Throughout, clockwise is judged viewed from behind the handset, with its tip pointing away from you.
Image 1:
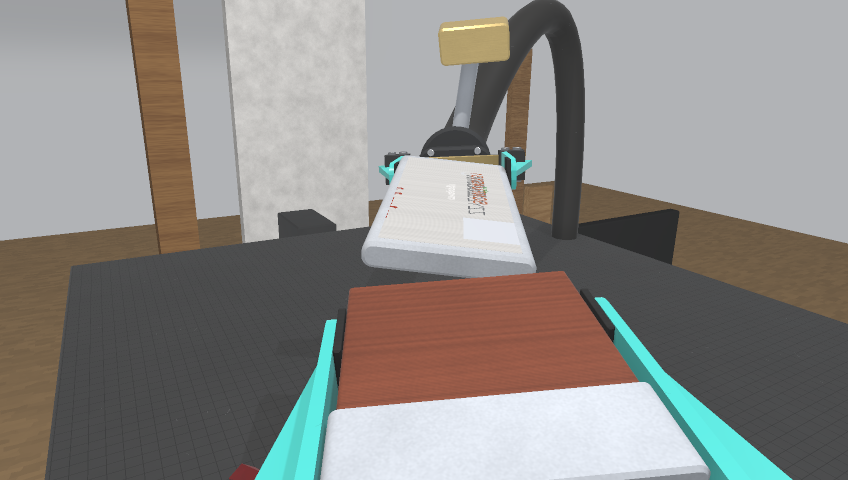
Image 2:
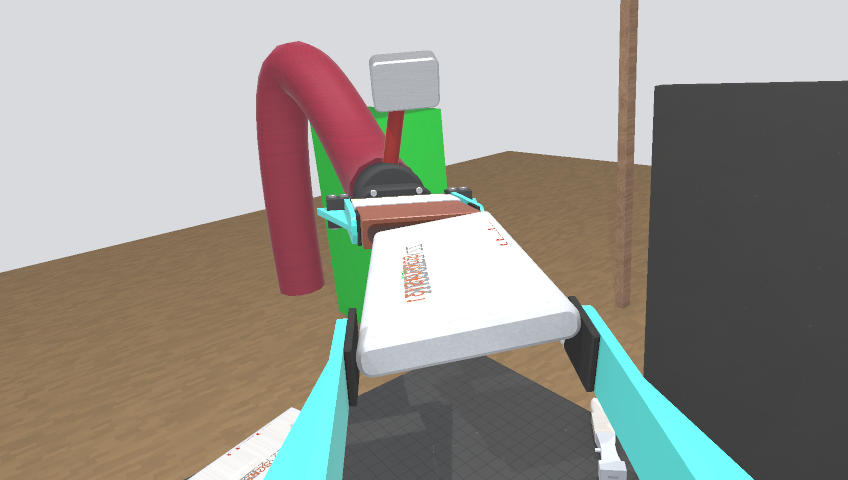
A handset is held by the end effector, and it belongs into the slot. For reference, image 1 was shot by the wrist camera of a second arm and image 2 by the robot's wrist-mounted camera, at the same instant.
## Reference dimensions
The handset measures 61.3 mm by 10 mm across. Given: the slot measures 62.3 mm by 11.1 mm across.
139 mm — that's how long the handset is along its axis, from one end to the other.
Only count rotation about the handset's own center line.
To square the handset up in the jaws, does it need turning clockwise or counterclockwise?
clockwise

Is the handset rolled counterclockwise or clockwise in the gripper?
counterclockwise
